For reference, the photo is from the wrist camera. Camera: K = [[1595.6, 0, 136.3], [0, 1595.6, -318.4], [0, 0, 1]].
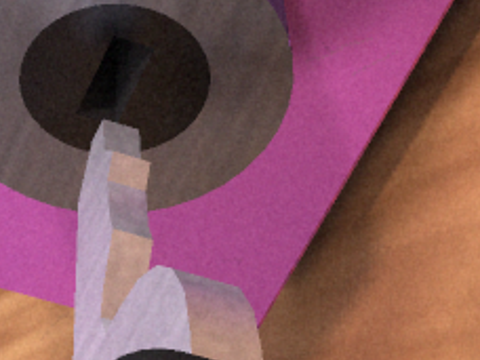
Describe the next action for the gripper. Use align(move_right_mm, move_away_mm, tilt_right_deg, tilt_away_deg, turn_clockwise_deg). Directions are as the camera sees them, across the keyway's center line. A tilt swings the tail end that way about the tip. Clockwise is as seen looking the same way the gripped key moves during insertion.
align(0.0, 0.0, 0, 0, 0)
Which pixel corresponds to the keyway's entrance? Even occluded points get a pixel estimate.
[114, 80]
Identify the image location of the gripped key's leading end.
[115, 135]
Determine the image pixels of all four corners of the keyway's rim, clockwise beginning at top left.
[113, 35], [154, 47], [116, 124], [75, 113]
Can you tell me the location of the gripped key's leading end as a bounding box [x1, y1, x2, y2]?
[92, 119, 139, 151]
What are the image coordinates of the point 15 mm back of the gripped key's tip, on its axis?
[114, 331]
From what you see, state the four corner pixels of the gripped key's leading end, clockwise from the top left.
[103, 119], [139, 129], [127, 151], [92, 141]
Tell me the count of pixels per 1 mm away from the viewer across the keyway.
12.1
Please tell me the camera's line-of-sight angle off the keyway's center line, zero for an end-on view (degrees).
40.5°
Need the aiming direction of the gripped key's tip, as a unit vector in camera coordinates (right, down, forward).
[-0.01, -0.44, 0.90]
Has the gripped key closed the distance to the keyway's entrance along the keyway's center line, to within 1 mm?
No
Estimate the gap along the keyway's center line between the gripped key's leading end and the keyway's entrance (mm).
5 mm
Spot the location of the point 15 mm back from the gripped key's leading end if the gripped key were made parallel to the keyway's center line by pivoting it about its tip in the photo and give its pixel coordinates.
[116, 332]
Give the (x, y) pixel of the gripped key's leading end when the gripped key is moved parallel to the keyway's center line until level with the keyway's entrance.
[115, 80]
